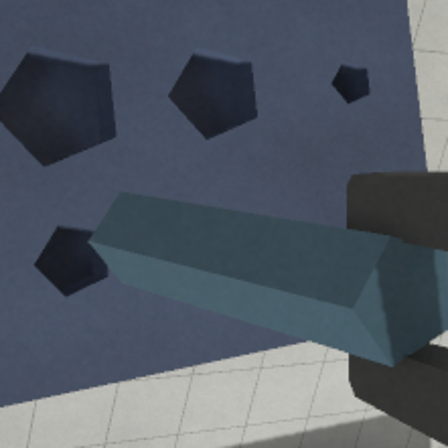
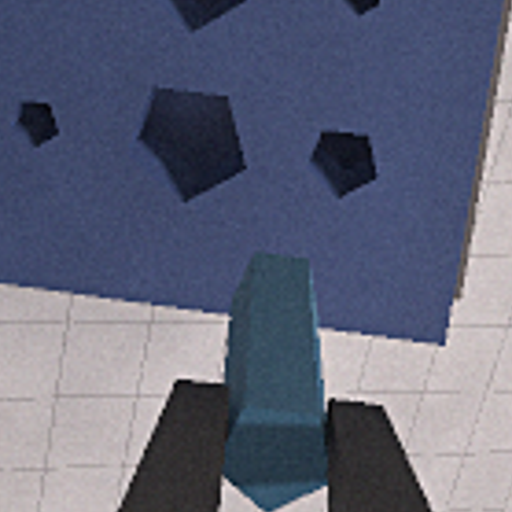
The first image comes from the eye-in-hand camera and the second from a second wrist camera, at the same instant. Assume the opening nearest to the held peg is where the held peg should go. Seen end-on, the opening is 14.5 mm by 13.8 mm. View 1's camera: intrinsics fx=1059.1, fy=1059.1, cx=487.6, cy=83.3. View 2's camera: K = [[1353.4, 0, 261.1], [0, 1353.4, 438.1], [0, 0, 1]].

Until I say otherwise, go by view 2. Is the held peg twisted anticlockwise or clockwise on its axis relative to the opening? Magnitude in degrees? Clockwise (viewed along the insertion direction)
clockwise, 3°
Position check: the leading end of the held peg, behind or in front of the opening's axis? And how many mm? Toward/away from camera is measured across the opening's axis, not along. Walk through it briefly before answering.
Tip at (276, 290), opening at (342, 162)
Gap along the axis ≈ 55.0 mm
Pushed straight in, it lands at (318, 163)
Its miss has a component of 8.3 px away from the viewer
Scale that way ≈ 4.81 px/mm
Offset = 8.3 / 4.81 = 1.7 mm
Answer: behind, 1.7 mm
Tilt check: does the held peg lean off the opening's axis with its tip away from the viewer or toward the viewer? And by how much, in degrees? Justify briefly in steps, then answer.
Tip at (276, 290)
50 mm back along its center line: (275, 404)
If it were straight, that would be at (220, 462)
The difference has a component of 65.9 px toward the viewer
At about 6.32 px/mm, that's 65.9 / 6.32 = 10.4 mm
Its tail end leans asin(10.4 / 50) = 12° that way, so its tip points away from the viewer
Answer: away, 12°
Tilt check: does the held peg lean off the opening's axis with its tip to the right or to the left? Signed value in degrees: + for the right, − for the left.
-5
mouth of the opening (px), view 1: (74, 259)
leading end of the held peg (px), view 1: (135, 235)
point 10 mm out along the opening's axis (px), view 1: (84, 260)
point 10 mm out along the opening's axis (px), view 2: (336, 182)
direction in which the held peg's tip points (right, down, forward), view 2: [0.01, -0.39, 0.92]
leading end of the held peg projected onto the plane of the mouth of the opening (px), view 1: (67, 235)
